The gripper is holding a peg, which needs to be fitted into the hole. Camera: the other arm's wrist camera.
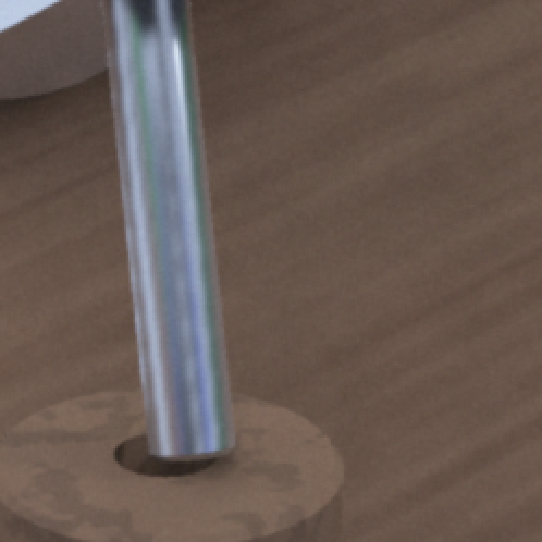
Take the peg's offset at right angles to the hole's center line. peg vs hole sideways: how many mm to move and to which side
1.4 mm, left
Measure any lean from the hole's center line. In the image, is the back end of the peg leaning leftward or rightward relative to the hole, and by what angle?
Leftward, 6°
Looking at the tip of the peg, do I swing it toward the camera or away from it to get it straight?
Away
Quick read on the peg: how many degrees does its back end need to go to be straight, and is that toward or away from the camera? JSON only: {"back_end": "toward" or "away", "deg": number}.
{"back_end": "toward", "deg": 18}
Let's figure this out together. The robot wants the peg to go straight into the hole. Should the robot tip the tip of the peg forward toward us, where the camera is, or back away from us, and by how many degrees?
Back away from us, 18 degrees.
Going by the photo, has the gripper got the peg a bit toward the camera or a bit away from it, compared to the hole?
A bit toward the camera, 1.7 mm.
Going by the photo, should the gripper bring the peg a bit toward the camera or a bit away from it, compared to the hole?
A bit away from the camera, 1.7 mm.
